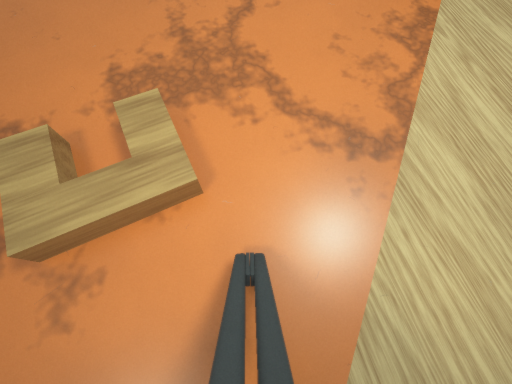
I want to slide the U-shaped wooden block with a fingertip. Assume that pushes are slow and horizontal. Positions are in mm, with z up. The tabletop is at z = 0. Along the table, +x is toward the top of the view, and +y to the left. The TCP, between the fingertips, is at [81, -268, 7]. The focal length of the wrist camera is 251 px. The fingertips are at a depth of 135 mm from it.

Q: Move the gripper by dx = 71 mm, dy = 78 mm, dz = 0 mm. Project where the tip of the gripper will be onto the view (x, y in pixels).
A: [129, 144]

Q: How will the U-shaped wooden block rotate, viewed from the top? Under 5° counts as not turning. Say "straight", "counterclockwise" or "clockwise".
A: counterclockwise

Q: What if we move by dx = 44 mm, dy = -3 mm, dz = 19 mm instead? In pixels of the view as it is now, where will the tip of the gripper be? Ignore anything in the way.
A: [256, 169]
